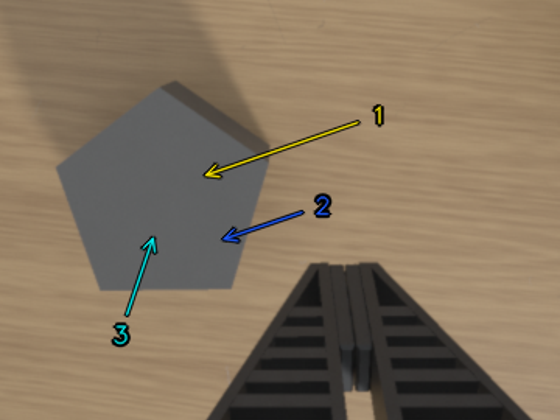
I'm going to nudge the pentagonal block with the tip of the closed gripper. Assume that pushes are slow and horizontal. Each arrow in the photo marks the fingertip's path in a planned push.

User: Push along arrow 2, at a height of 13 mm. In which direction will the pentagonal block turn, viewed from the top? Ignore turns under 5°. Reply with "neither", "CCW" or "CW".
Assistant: CW
